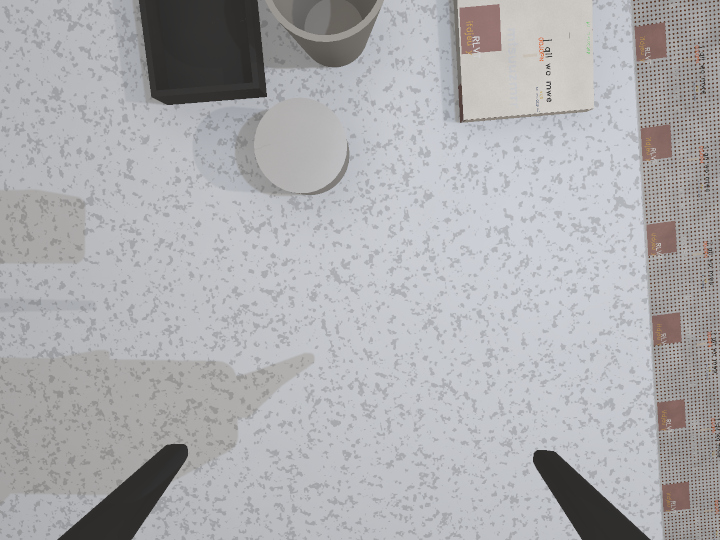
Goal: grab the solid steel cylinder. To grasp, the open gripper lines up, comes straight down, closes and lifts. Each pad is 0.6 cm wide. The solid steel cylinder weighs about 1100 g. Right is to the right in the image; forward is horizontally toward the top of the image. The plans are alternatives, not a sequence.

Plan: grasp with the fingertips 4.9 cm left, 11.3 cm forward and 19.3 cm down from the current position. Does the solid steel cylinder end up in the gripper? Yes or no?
Yes

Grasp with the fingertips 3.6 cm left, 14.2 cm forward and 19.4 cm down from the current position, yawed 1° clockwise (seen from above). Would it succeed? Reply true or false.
false

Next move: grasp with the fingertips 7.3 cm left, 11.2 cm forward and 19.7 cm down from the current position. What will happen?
A finger hits the solid steel cylinder on the way in.

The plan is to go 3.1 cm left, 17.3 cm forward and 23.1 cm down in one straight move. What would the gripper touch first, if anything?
The tray

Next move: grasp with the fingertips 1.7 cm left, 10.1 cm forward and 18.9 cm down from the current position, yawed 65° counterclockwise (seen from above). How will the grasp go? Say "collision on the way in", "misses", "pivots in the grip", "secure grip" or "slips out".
slips out

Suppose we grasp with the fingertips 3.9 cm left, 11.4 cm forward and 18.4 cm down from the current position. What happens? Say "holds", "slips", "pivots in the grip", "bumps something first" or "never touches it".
holds

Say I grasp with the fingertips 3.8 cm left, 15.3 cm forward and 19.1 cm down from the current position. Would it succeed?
No.

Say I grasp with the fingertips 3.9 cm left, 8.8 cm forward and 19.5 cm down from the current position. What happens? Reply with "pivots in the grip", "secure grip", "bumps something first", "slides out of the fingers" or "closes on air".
slides out of the fingers

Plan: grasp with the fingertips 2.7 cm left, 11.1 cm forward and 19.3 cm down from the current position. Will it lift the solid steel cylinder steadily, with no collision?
Yes

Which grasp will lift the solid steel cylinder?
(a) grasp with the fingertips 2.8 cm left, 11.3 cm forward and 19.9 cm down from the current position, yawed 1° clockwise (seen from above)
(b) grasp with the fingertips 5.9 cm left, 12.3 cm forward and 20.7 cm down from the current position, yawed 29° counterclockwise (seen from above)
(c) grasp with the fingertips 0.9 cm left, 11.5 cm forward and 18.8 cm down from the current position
(a)
